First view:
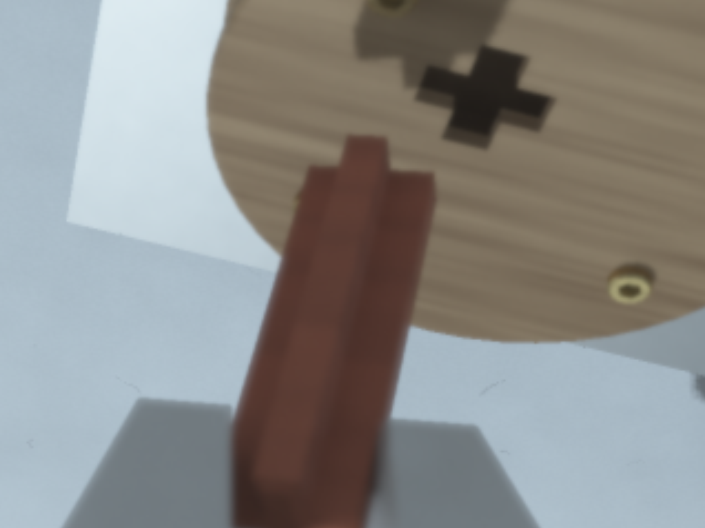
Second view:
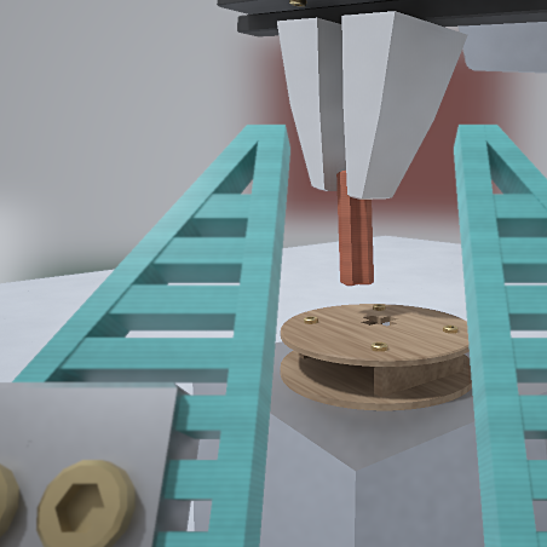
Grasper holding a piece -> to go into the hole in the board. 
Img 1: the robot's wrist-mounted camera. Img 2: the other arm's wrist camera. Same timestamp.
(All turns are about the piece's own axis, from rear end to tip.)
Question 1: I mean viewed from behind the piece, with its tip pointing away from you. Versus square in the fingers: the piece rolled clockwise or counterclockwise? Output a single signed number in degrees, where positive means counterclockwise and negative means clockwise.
15
